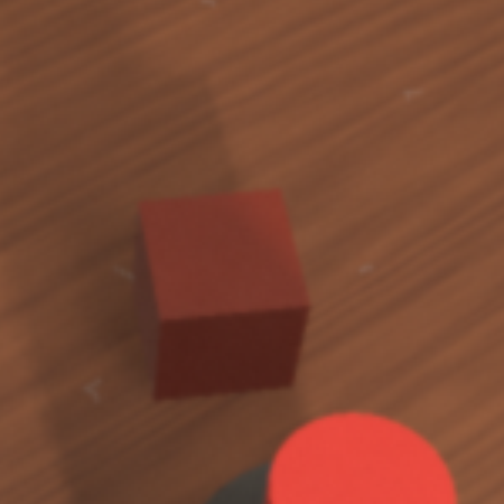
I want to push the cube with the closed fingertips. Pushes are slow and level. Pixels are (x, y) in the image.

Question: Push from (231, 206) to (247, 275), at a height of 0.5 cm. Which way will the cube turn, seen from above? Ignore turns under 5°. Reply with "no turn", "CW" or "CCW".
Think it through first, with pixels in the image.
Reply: In the image, it goes mostly down.
The center of mass is at (216, 295). Projected to the push's height, it's at (212, 323).
The push's line passes right of the center of mass.
Pushing down, right of the center of mass, turns it clockwise.
Answer: CW
